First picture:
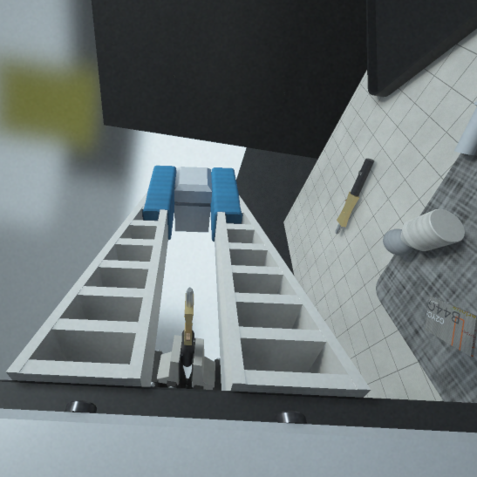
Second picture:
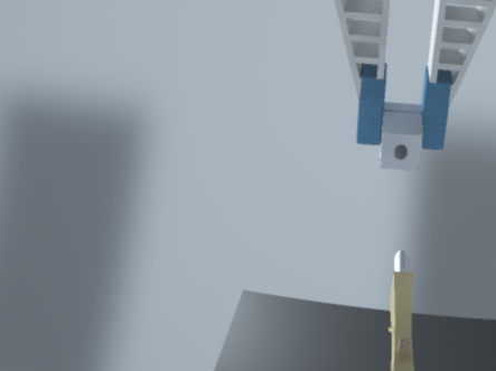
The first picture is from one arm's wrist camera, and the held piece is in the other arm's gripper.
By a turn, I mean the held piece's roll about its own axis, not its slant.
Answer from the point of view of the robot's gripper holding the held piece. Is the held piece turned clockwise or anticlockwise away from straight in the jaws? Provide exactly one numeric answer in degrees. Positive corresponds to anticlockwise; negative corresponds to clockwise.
-5

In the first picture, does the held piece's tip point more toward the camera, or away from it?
toward

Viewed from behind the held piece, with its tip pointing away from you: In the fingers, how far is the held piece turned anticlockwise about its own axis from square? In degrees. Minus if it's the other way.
-5

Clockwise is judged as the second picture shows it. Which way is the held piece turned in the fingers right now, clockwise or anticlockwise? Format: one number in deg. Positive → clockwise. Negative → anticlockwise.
5
